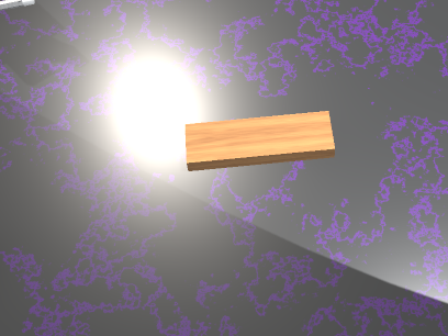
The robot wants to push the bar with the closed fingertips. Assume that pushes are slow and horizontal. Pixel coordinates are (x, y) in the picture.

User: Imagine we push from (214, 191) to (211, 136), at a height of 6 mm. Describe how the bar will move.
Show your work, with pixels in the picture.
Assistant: In the picture, it goes mostly up.
The center of mass is at (259, 140).
The push's line passes left of the center of mass.
Pushing up, left of the center of mass, turns it clockwise.
Answer: It slides, and turns clockwise by about 25° (seen from above).
